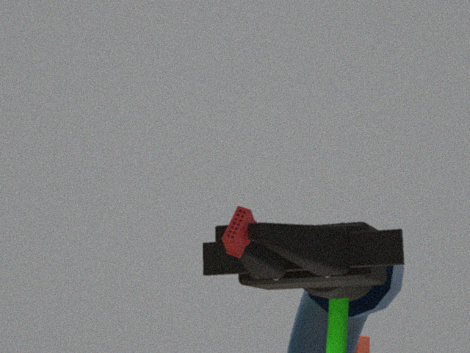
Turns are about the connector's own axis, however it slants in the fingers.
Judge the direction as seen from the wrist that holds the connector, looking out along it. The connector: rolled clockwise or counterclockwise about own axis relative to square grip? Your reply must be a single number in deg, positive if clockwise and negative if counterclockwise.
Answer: -19
